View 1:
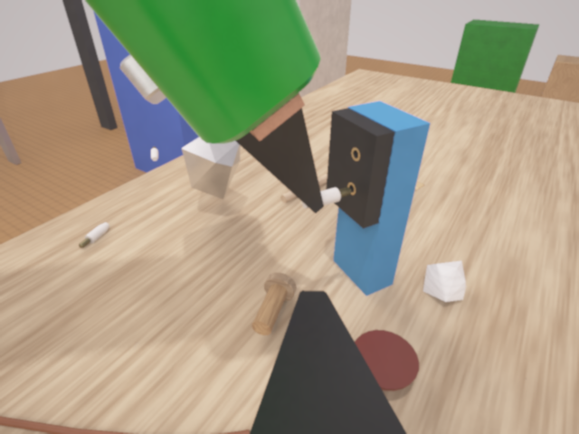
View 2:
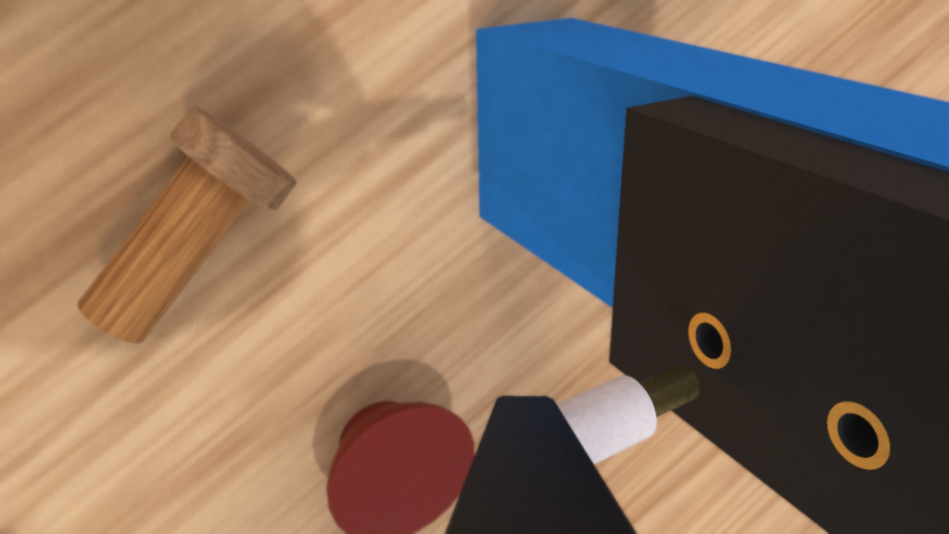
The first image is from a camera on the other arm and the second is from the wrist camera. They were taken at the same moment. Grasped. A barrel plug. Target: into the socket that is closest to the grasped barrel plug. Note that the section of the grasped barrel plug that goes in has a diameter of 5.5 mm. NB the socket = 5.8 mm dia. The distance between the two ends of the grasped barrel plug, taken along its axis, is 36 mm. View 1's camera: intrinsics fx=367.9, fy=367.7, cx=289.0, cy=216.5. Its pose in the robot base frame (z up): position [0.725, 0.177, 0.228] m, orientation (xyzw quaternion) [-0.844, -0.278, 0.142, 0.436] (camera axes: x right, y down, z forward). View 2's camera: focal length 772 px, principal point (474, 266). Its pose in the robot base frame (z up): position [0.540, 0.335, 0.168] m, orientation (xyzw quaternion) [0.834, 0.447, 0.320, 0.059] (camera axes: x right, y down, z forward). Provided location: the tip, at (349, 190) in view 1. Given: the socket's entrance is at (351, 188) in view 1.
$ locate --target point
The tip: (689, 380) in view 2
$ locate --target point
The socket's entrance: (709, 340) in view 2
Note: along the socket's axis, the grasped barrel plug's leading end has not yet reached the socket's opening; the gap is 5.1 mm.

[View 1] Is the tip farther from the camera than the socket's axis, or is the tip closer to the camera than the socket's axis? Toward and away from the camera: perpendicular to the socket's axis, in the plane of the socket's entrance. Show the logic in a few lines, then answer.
View 1: tip at (349, 190), socket at (351, 188)
View 2: tip at (689, 380), socket at (709, 340)
Let g be the gap along the axis, d the offset away from view 1's camera, and s the offset downward in view 1
s ≈ 1.0 mm
In view 1 it looks 1.8 mm out along the axis: 0.84 g + 0.55 d = 1.8
In view 2 it looks 4.5 mm across the axis (down is positive): -1.0 d - 0.07 s = 4.5
Solving: g = 5.1 mm, d = -4.6 mm
=> Closer

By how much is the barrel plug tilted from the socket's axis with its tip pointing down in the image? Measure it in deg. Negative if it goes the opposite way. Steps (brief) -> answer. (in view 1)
Tip at (349, 190)
20 mm back along its center line: (324, 197)
If it were straight, that would be at (324, 198)
The difference has a component of 0.4 px up in the image
At about 1.54 px/mm, that's 0.4 / 1.54 = 0.3 mm
Its back end leans asin(0.3 / 20) = 1° that way, so its tip points down in the image
=> 1

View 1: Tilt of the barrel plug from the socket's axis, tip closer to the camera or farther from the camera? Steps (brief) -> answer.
If it were straight, the barrel plug would be seen about 57° from end-on
It's seen about 54° from end-on
Its back end leans 57 - 54 = 3° closer to the camera, so its tip points farther from the camera
=> Farther

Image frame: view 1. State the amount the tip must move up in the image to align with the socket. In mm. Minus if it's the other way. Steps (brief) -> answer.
Tip at (349, 190), socket at (351, 188)
Gap along the axis ≈ 5.1 mm
Pushed straight in, it lands at (355, 189)
Its miss has a component of 1.5 px down in the image
Scale that way ≈ 1.46 px/mm
Offset = 1.5 / 1.46 = 1.0 mm
=> 1.0

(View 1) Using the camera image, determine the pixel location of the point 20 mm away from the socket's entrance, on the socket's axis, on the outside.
(327, 195)

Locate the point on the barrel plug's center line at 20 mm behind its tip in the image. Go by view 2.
(583, 429)

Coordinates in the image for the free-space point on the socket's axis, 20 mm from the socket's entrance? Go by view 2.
(603, 379)

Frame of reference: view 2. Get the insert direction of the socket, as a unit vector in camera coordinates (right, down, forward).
[0.88, -0.23, 0.42]

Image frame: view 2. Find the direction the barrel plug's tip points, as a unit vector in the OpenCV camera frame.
[0.85, -0.28, 0.44]

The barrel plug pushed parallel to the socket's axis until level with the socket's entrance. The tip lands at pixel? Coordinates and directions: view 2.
(715, 370)
